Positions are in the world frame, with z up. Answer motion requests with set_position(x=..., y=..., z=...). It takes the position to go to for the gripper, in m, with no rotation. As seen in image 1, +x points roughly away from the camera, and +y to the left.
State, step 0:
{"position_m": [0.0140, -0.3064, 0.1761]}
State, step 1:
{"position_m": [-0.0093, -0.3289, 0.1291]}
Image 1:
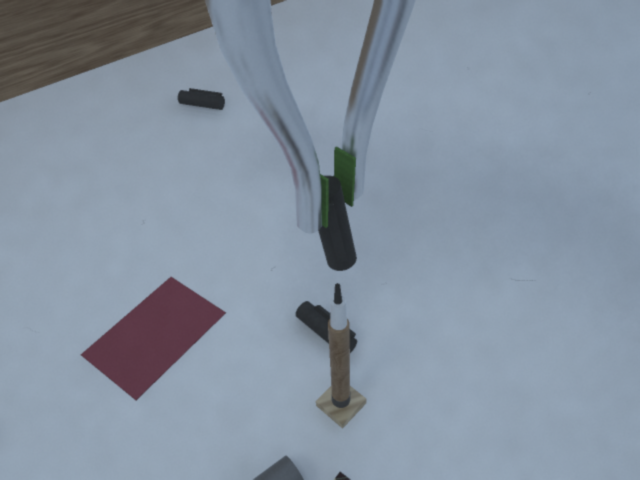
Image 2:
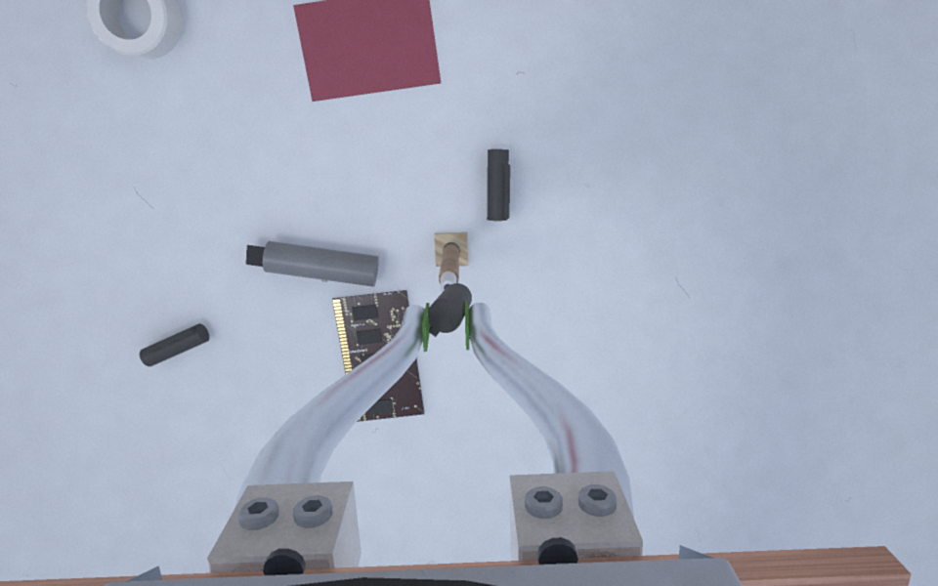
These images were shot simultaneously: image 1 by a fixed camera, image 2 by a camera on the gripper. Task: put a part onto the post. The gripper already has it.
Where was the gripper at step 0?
[0.0140, -0.3064, 0.1761]

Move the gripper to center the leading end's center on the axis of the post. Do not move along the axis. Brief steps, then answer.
Now at [-0.0093, -0.3289, 0.1291]
Move by [-0.0039, 0.0014, 0.0000]
x: -0.0093 - 0.0039 = -0.0132
y: -0.3289 + 0.0014 = -0.3275
z: 0.1291 + 0.0000 = 0.1291
=> set_position(x=-0.0132, y=-0.3275, z=0.1291)
